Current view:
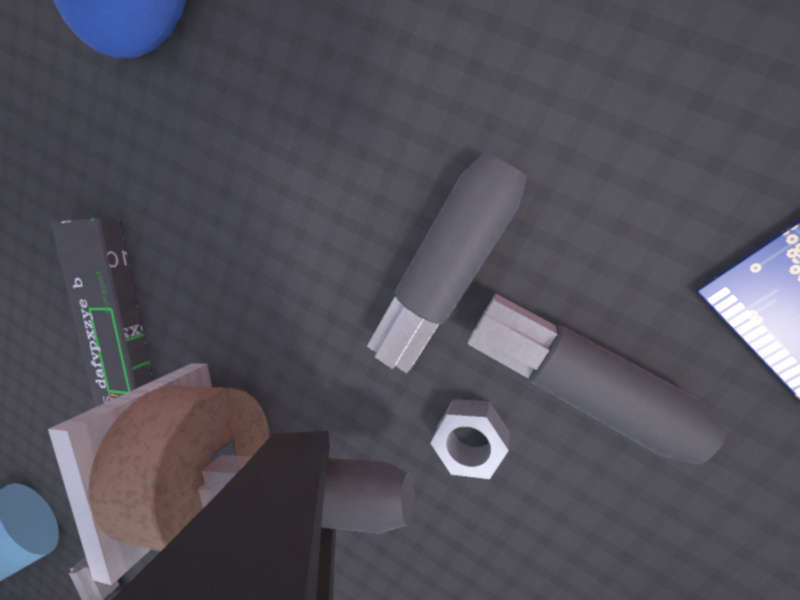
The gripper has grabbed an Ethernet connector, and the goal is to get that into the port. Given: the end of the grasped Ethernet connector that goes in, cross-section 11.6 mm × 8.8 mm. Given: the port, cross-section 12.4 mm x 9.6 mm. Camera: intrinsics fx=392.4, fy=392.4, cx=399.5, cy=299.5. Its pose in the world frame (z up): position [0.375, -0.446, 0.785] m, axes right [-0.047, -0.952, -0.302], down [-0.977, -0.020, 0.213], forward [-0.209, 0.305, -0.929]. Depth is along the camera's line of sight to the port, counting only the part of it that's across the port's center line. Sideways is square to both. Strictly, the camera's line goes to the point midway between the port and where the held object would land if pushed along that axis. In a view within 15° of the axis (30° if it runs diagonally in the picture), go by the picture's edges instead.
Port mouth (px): [226, 469]
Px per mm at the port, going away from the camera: 2.5
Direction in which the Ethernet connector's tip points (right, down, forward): [-0.95, 0.08, 0.30]
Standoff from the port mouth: 1.5 mm
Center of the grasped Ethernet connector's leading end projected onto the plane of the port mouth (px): [211, 482]
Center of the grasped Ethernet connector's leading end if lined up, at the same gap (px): [231, 469]

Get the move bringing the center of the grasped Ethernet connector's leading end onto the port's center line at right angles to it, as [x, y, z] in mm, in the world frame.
[0.0, 0.0, -5.5]

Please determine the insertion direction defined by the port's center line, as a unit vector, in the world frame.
[-0.05, 1.00, 0.00]

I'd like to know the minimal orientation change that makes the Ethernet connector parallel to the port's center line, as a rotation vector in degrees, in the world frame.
[-1, 0, -2]

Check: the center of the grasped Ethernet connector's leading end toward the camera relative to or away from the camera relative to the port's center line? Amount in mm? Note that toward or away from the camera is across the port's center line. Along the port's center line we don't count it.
Toward, 4.2 mm

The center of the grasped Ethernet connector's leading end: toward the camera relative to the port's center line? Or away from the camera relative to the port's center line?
Toward

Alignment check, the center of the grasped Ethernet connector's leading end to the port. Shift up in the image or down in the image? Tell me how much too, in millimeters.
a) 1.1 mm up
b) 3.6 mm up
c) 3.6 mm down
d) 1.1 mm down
b

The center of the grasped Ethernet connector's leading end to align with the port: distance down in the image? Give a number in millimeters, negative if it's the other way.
-3.6

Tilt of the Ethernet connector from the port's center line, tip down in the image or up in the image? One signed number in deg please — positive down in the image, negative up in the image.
3

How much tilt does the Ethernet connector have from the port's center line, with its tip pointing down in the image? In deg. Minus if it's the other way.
3
